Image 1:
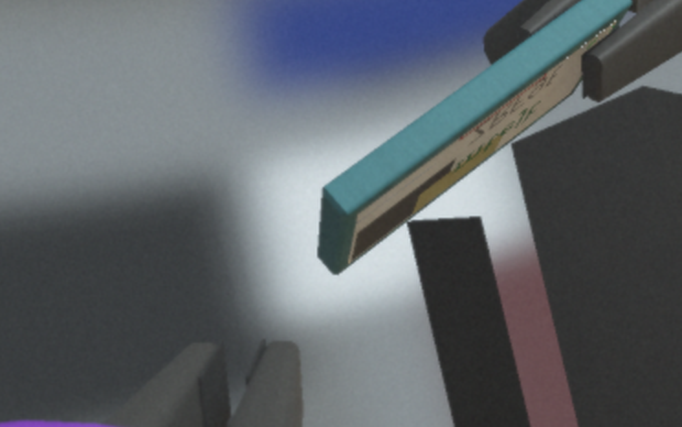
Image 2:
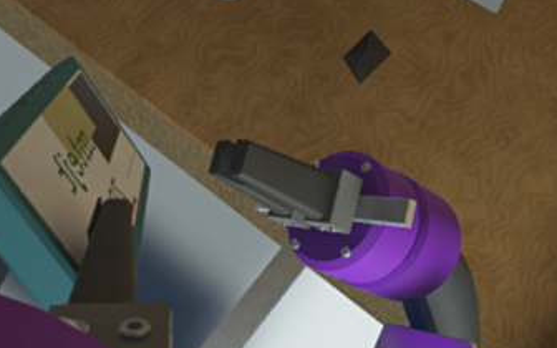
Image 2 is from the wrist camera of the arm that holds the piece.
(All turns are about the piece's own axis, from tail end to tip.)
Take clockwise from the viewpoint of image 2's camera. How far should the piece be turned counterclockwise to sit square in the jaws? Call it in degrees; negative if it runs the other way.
-31
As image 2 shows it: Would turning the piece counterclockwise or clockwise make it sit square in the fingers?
clockwise
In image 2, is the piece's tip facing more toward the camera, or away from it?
away
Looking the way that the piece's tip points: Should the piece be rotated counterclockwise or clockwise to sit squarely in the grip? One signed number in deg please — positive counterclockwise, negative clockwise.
-31
